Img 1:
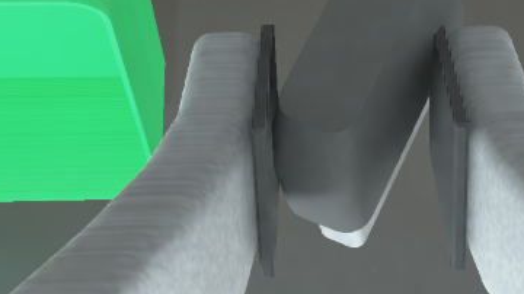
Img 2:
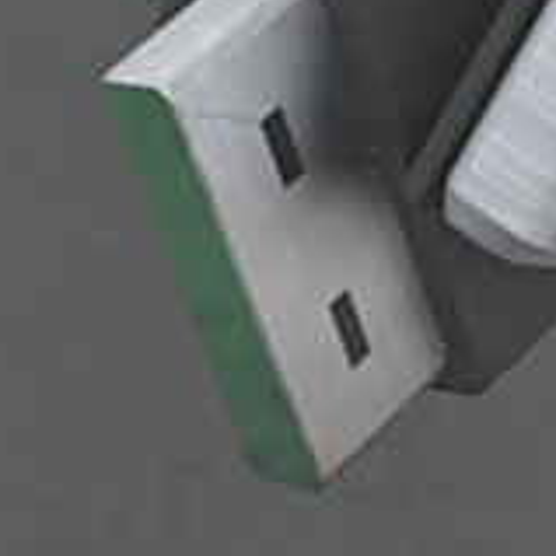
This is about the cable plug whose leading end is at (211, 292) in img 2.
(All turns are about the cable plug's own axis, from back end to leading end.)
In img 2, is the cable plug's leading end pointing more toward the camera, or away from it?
toward
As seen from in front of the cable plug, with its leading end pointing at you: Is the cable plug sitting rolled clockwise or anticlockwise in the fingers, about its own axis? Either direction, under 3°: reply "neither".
anticlockwise
